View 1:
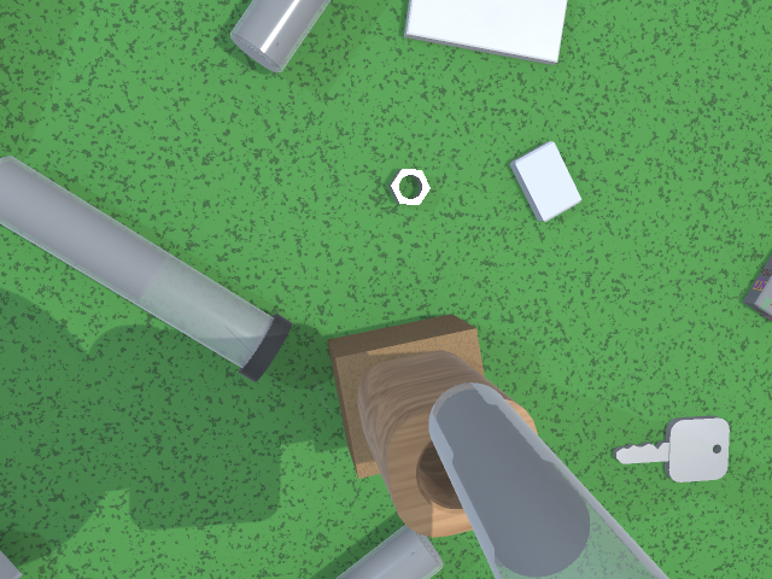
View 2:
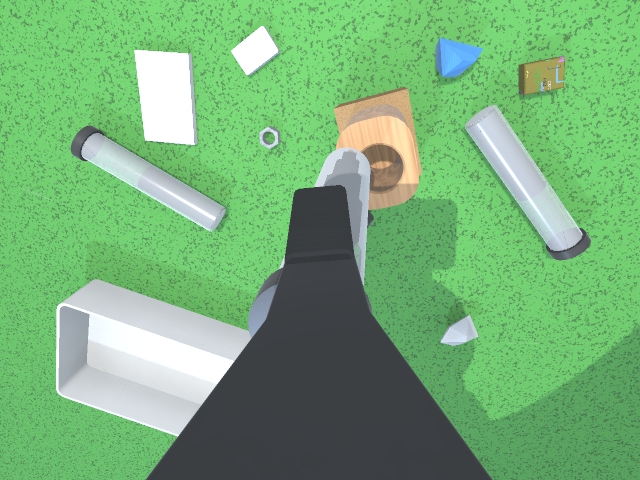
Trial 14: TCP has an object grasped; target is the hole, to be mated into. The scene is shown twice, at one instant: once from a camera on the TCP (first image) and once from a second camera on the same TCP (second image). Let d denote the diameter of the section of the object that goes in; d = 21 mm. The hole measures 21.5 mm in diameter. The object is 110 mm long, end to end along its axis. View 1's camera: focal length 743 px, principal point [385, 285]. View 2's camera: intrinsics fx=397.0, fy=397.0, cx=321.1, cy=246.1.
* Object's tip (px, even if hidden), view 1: [469, 422]
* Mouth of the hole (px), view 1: [459, 470]
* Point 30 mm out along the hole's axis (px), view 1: [494, 518]
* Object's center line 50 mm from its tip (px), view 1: [522, 502]
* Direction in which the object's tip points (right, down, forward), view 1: [-0.09, -0.12, 0.99]
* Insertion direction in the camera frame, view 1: [-0.16, -0.11, 0.98]
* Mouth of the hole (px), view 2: [379, 169]
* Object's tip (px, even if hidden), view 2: [346, 170]
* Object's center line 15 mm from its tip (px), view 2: [344, 181]
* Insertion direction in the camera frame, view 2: [0.14, -0.40, 0.91]
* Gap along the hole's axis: 4.5 mm
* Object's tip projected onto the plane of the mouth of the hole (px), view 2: [347, 168]
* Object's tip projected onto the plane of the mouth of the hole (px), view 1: [464, 417]

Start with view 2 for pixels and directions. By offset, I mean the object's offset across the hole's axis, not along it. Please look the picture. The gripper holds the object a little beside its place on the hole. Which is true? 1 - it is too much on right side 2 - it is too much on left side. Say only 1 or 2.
2

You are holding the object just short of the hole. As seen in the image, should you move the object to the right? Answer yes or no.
Yes

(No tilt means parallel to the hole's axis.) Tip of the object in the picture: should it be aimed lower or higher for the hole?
lower

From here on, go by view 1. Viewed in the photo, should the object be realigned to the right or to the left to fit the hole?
Left

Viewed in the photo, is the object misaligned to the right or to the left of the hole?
Right
